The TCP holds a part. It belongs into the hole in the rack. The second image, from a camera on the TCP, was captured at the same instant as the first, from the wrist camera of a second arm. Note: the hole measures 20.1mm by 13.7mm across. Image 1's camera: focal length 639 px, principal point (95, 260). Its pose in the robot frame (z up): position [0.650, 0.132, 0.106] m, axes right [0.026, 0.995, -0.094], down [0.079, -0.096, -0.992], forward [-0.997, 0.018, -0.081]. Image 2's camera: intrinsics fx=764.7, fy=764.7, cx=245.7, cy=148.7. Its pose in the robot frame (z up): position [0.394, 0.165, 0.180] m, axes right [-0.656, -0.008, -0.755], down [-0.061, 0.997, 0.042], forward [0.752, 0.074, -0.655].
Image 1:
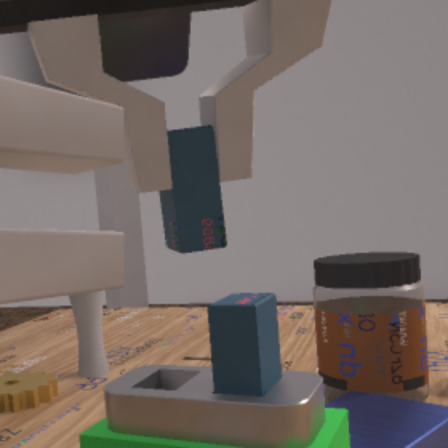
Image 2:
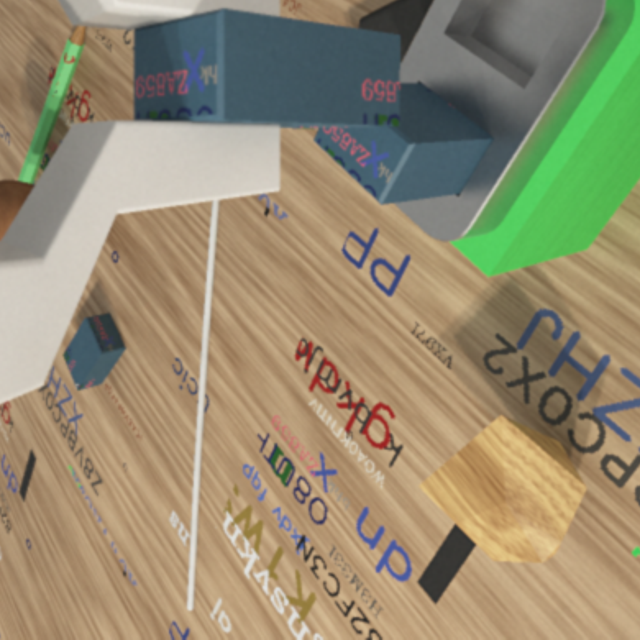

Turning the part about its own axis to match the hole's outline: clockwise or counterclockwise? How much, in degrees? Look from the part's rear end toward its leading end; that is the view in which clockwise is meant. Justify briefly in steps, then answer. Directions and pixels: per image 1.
Across its leading end, its midline runs from (175, 251) to (215, 245)
Matched to the hole, that would run from (176, 249) to (215, 246)
So it's rolled about 35° counterclockwise
Final answer: 35 deg clockwise
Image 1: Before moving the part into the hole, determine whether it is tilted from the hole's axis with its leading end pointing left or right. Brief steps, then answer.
Leading end at (195, 248)
30 mm back along its center line: (182, 141)
If it were straight, that would be at (186, 140)
The difference has a component of 4.4 px left
At about 3.65 px/mm, that's 4.4 / 3.65 = 1.2 mm
Its rear end leans asin(1.2 / 30) = 2° that way, so its leading end points right
Final answer: right
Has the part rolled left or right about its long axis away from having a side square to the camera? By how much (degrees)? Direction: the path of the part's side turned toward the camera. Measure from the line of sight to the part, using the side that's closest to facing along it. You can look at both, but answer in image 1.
13 deg right
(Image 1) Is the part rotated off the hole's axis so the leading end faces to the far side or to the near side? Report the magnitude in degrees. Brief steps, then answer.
If it were straight, the part would be seen about 86° from end-on
It's seen about 84° from end-on
Its rear end leans 86 - 84 = 2° to the near side, so its leading end points to the far side
Final answer: 2 deg to the far side
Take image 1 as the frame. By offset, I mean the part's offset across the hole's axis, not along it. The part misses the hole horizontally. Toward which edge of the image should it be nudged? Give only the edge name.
left
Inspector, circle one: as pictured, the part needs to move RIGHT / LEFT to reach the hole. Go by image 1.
Left
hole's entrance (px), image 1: (167, 379)
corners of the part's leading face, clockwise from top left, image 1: (168, 248), (207, 243), (224, 247), (182, 253)
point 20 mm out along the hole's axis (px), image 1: (161, 310)
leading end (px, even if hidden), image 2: (351, 85)
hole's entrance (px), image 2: (501, 27)
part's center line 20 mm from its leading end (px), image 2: (250, 76)
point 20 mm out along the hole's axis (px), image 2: (435, 19)
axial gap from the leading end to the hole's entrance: 37.3 mm
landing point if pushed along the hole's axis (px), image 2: (487, 87)
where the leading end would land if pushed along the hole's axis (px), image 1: (205, 377)
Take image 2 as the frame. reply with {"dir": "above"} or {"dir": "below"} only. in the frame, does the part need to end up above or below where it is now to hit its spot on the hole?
{"dir": "above"}
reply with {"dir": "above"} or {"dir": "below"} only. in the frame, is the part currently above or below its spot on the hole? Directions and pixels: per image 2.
{"dir": "below"}
